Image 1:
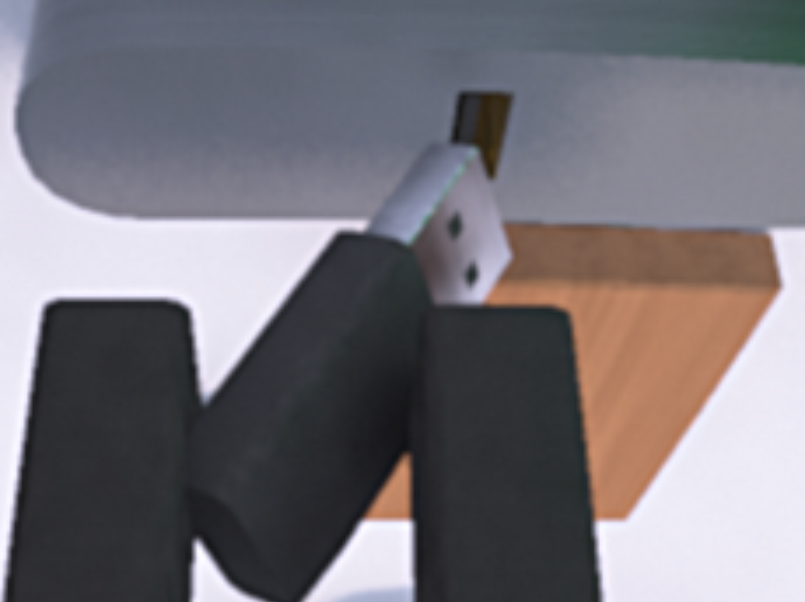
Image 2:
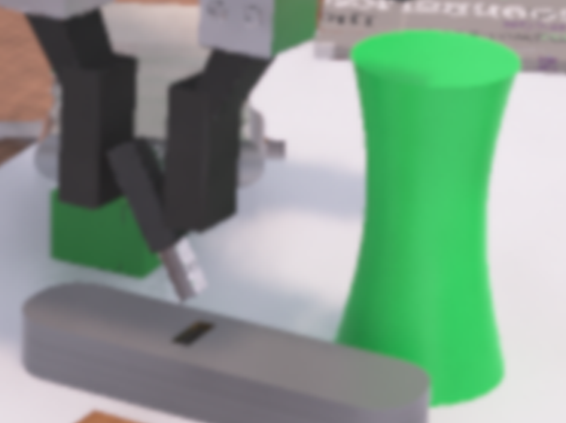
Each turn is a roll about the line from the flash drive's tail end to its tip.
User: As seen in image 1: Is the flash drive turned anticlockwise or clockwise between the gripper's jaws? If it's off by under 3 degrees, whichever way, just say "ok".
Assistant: Anticlockwise
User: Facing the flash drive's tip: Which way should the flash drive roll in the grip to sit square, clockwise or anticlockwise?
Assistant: Anticlockwise
